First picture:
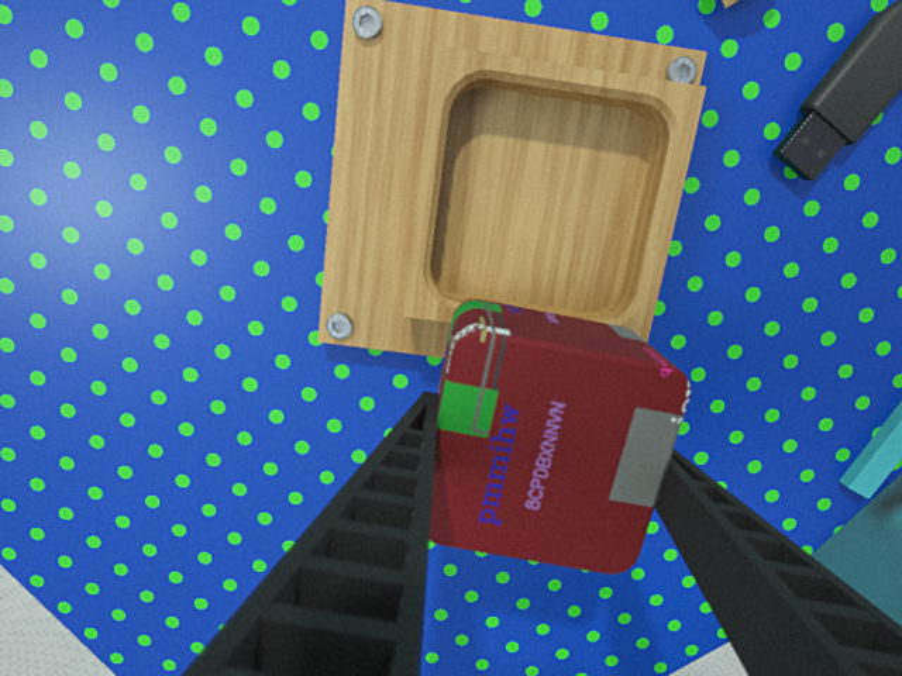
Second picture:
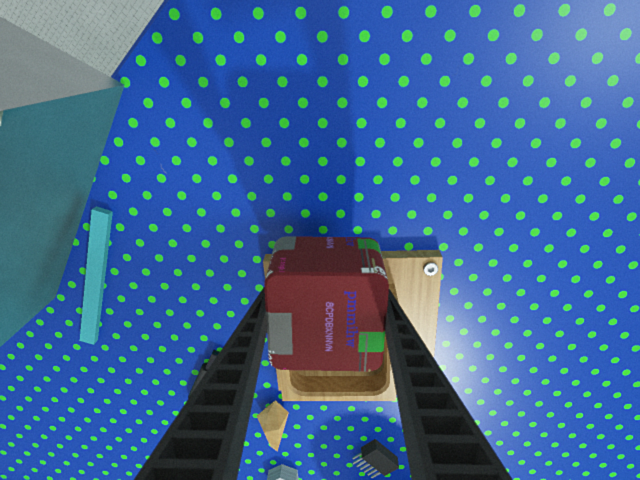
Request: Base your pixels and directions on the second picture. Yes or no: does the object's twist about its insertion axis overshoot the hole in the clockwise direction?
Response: Yes
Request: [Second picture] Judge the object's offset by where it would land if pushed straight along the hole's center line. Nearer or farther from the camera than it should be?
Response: nearer
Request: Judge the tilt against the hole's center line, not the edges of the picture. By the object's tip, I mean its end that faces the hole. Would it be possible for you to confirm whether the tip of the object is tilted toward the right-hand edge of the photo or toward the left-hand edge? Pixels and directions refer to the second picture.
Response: It is tilted toward the left-hand edge.
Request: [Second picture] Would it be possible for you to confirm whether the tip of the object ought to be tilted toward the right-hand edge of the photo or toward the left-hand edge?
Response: It ought to be tilted toward the right-hand edge.
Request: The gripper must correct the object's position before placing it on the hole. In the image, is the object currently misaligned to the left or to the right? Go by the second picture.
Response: To the left
